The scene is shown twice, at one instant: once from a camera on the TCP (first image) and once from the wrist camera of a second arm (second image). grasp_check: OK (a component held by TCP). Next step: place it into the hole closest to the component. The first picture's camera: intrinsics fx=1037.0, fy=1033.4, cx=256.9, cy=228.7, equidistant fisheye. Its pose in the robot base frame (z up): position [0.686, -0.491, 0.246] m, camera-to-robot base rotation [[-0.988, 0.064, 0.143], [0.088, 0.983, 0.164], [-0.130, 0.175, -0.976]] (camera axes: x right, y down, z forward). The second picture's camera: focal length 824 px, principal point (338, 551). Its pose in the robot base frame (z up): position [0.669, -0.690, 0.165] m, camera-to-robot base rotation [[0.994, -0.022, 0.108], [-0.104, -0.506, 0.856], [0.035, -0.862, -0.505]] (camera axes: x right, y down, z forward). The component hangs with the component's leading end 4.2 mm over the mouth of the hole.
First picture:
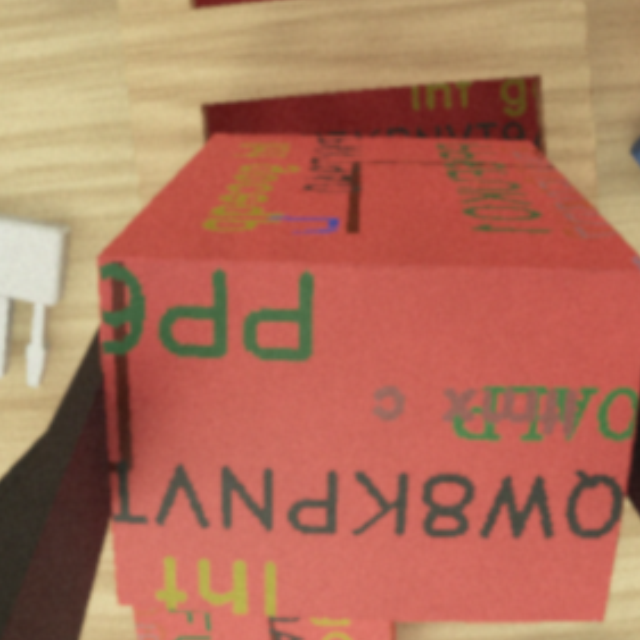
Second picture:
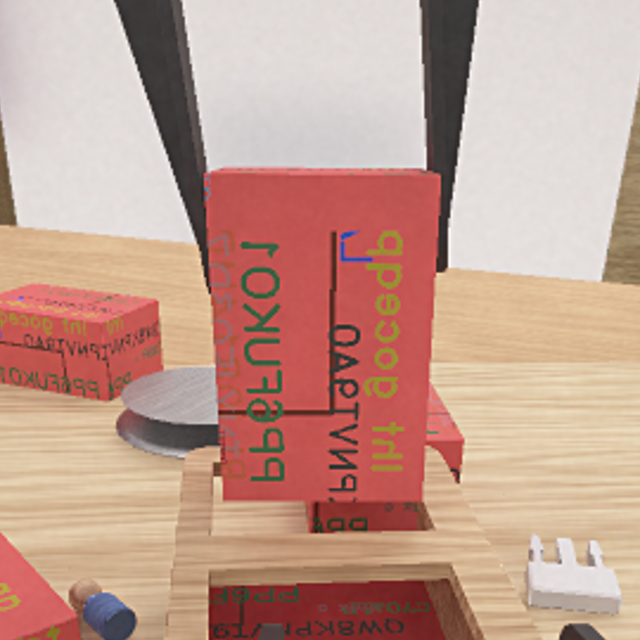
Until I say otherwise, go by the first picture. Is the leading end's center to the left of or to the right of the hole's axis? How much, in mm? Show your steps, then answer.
Leading end at (369, 251), hole at (381, 220)
Gap along the axis ≈ 4.2 mm
Pushed straight in, it lands at (370, 247)
Its miss has a component of 10.6 px to the left
Scale that way ≈ 5.18 px/mm
Offset = 10.6 / 5.18 = 2.0 mm
=> left, 2.0 mm
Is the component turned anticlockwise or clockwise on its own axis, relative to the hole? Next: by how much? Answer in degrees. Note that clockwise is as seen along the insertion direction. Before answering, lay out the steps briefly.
Across its leading end, its midline runs from (215, 247) to (522, 255)
Matched to the hole, that would run from (216, 263) to (522, 238)
So it's rolled about 6° clockwise
=> clockwise, 6°
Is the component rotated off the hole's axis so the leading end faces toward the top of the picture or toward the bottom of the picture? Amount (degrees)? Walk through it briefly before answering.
Leading end at (369, 251)
50 mm back along its center line: (369, 341)
If it were straight, that would be at (360, 319)
The difference has a component of 21.3 px toward the bottom of the picture
At about 6.72 px/mm, that's 21.3 / 6.72 = 3.2 mm
Its rear end leans asin(3.2 / 50) = 4° that way, so its leading end points toward the top of the picture
=> up, 4°
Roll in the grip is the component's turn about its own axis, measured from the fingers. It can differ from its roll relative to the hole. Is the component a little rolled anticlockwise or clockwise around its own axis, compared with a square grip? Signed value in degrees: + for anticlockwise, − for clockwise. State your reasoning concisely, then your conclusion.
Across its leading end, its midline runs from (215, 247) to (522, 255)
Square in the fingers, that would run from (215, 247) to (522, 255)
So it's rolled about 0°
=> 0
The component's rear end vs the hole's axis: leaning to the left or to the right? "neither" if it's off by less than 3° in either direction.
neither
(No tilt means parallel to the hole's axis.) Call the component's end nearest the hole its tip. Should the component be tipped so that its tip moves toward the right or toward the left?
Its tip should move toward the right.
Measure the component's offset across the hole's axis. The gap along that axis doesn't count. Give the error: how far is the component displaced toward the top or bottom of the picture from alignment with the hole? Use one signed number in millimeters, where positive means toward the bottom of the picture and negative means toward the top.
+5.4 mm
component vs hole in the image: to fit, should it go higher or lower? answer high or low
high
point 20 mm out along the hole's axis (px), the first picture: (379, 239)
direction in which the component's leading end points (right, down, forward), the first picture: [0.10, -0.24, 0.97]
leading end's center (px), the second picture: (323, 474)
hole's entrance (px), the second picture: (316, 493)
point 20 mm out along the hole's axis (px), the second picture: (318, 434)
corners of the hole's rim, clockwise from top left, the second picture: (212, 462), (404, 459), (436, 530), (210, 535)
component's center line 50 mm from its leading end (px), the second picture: (323, 313)
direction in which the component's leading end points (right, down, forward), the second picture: [-0.01, 0.89, 0.45]
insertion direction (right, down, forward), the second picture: [-0.04, 0.86, 0.51]
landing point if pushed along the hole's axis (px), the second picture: (323, 486)
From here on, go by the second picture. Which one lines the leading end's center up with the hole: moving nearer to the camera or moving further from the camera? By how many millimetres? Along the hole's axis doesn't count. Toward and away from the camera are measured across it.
nearer, 5.4 mm
